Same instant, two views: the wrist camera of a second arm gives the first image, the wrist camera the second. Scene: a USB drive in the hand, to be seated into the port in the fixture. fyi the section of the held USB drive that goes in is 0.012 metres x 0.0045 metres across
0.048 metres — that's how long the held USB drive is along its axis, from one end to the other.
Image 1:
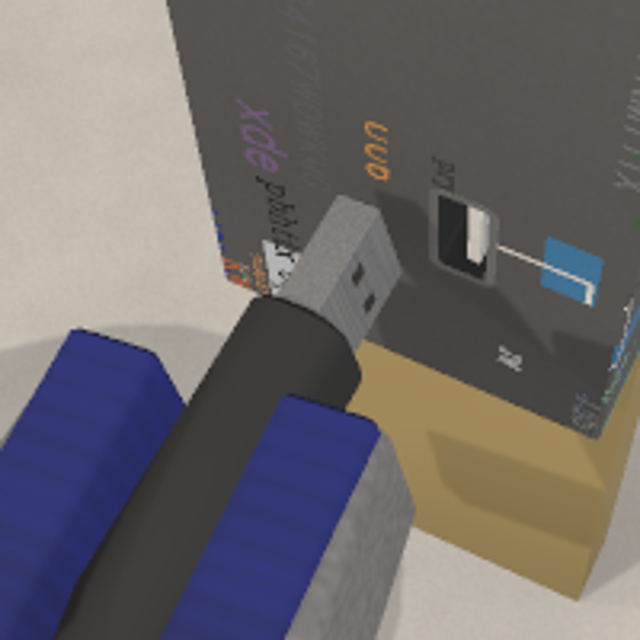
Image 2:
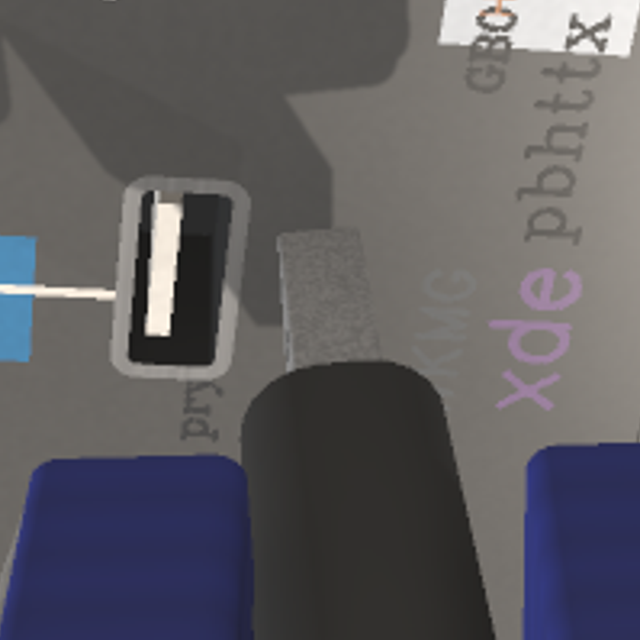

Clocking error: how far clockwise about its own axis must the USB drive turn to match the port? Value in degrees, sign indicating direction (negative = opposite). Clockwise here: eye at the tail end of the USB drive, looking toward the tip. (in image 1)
9
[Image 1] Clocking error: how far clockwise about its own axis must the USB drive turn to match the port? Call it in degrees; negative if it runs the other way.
9
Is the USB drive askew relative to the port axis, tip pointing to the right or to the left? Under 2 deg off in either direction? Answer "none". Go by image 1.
none
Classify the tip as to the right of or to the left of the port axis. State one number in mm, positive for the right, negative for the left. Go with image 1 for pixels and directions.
-8
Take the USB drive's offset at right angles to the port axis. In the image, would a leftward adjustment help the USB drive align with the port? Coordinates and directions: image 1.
No
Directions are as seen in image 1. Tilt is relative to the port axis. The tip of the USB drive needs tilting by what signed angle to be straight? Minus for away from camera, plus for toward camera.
-4°
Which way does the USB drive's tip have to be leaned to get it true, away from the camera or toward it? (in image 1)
Away
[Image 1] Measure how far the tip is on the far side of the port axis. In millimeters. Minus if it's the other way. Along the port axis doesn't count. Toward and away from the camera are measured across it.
3
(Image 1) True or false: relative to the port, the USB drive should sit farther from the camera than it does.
False
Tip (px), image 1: (372, 232)
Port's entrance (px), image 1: (462, 238)
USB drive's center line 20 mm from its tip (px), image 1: (266, 409)
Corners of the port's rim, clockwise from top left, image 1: (438, 193), (489, 214), (485, 281), (437, 261)
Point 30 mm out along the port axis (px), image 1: (314, 509)
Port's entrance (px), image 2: (179, 281)
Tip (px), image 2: (322, 316)
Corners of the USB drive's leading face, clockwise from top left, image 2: (277, 230), (358, 223), (366, 397), (288, 405)
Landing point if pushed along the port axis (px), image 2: (320, 282)
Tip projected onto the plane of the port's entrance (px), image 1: (385, 209)
